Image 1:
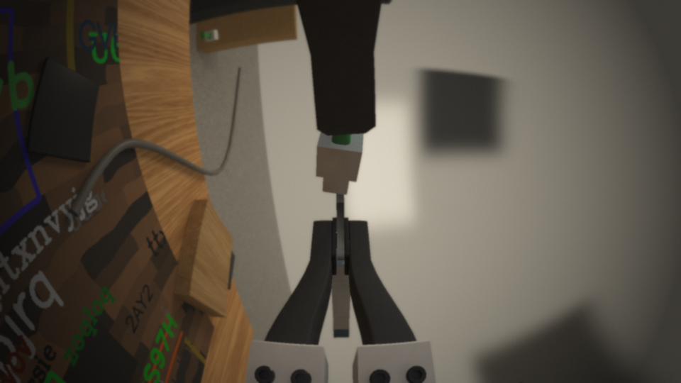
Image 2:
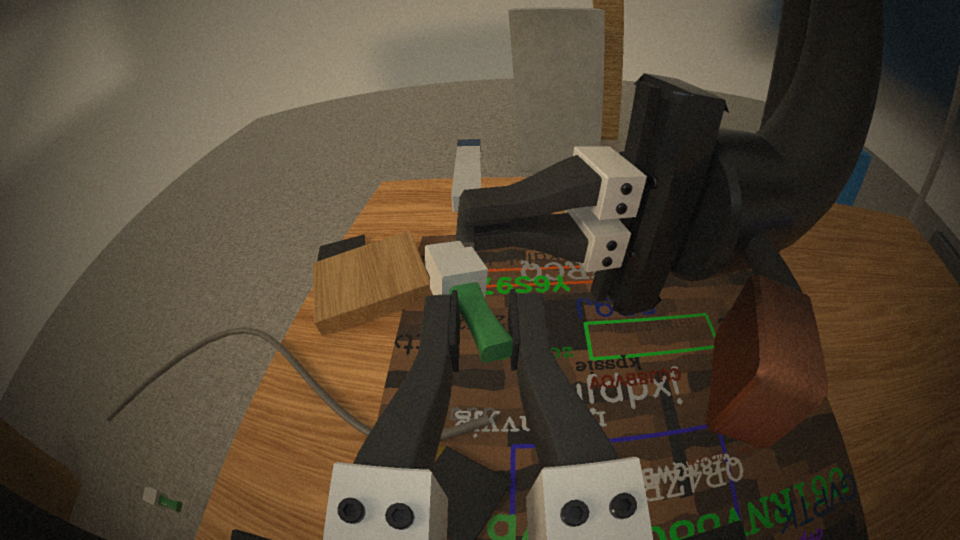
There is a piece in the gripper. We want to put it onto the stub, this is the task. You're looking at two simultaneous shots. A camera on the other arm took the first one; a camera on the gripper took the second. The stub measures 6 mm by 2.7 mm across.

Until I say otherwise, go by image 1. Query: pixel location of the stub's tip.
(340, 197)
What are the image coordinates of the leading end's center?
(336, 181)
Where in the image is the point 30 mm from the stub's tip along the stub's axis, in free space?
(339, 108)
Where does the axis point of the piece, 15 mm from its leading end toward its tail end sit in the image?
(340, 149)
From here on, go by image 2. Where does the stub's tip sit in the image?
(464, 245)
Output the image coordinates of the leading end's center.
(442, 253)
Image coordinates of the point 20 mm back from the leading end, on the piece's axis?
(463, 290)
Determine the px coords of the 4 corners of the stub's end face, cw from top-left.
(455, 242), (473, 242), (474, 248), (455, 249)
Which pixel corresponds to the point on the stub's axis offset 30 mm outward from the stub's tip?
(462, 315)
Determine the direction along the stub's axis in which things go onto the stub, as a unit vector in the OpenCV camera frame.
[-0.01, -0.66, 0.75]
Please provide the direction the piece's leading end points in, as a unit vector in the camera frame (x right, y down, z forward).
[-0.37, -0.54, 0.76]
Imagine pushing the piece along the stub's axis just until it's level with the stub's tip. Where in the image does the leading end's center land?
(443, 249)
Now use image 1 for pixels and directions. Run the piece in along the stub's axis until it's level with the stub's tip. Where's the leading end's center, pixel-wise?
(336, 187)
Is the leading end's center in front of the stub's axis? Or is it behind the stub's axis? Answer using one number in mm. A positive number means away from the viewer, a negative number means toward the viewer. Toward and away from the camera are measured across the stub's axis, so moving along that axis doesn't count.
7.1
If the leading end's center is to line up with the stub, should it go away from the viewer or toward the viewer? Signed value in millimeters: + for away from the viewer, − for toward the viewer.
-7.1
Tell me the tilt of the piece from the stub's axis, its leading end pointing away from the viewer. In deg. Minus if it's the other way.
21.3
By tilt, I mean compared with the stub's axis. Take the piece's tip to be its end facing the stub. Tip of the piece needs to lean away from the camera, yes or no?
No
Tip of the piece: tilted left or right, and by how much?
Left by 5.1°
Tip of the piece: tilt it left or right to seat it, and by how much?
Right by 5.1°
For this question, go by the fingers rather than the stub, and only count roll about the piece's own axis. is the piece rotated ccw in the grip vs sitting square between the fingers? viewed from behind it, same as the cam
no
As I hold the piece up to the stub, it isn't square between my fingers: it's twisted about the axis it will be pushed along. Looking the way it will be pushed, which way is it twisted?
Clockwise
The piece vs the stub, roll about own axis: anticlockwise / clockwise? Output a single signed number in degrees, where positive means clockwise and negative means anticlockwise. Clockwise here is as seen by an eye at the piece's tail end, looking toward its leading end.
6.7
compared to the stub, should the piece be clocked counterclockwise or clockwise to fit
counterclockwise
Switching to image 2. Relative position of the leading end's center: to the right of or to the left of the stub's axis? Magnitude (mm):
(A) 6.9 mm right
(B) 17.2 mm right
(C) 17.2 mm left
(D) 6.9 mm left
D
